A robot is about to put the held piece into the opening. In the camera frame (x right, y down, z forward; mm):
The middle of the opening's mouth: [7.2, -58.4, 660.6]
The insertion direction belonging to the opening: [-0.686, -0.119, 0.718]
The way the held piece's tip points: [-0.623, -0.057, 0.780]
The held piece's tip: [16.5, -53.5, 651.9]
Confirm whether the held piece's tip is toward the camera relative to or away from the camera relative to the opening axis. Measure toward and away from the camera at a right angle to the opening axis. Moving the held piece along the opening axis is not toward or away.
away
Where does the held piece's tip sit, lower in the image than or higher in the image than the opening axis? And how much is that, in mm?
lower, 3.3 mm
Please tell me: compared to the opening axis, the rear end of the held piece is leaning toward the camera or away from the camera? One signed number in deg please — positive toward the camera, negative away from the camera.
5
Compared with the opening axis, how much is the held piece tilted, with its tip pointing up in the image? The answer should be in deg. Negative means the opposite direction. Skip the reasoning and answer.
-4
